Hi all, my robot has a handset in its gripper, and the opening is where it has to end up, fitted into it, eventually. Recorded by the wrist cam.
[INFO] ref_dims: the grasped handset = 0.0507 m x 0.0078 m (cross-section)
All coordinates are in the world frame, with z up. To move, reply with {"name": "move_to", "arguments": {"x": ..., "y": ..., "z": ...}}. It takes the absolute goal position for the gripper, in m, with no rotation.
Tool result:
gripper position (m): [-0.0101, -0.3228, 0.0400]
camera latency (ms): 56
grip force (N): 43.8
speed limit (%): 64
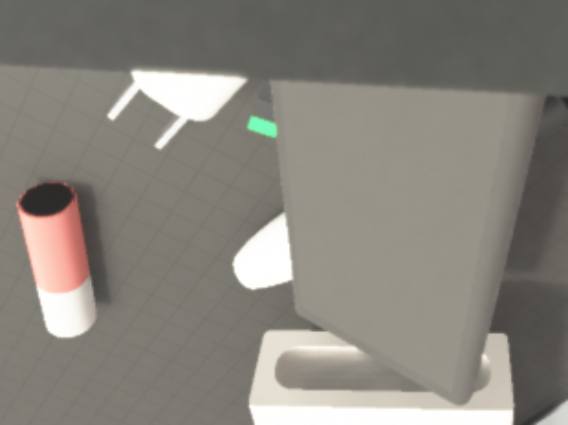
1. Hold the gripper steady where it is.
{"name": "move_to", "arguments": {"x": -0.0101, "y": -0.3228, "z": 0.0400}}
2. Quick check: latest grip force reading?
43.8 N
